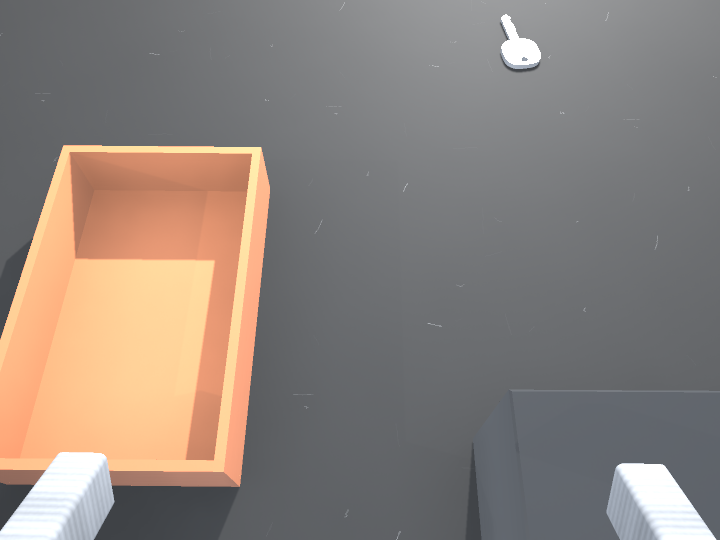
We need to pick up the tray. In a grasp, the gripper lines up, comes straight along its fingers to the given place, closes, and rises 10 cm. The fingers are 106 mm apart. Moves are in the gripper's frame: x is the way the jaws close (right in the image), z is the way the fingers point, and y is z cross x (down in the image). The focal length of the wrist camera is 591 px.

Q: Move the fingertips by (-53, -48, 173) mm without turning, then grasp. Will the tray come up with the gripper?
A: No

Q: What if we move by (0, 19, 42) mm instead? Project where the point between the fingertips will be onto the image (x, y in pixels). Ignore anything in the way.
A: (360, 435)

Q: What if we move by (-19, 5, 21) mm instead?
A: (285, 439)
